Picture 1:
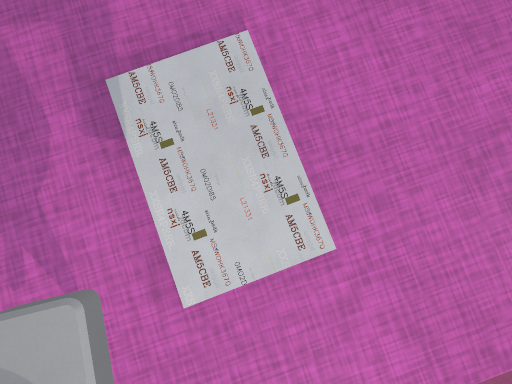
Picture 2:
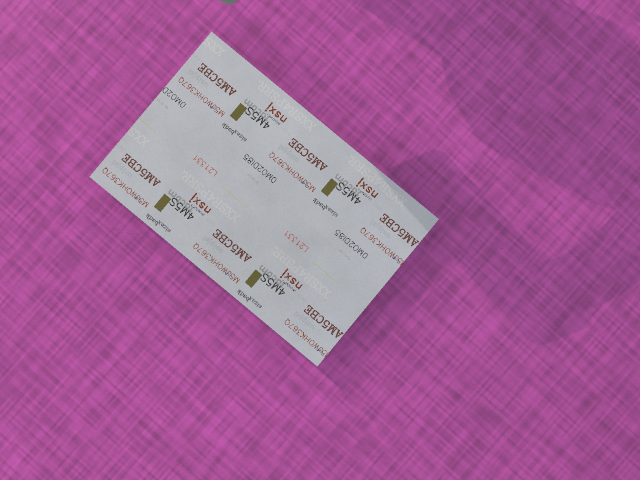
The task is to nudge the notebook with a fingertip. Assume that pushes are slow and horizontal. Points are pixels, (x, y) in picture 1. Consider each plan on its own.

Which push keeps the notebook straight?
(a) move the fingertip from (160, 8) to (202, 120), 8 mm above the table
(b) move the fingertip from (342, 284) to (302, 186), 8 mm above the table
(a)

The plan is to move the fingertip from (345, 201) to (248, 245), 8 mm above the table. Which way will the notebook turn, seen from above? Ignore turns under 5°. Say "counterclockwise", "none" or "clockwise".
clockwise

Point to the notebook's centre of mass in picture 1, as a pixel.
(218, 164)
